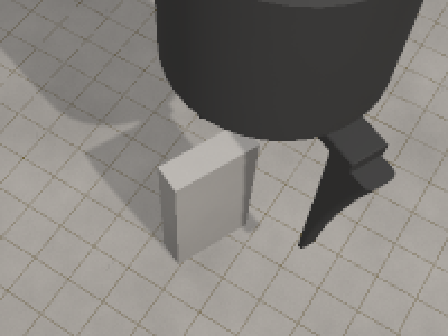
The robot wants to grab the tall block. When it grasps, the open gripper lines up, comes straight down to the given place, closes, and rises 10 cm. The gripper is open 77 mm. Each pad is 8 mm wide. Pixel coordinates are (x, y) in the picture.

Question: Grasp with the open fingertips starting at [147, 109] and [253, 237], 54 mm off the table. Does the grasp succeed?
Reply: Yes
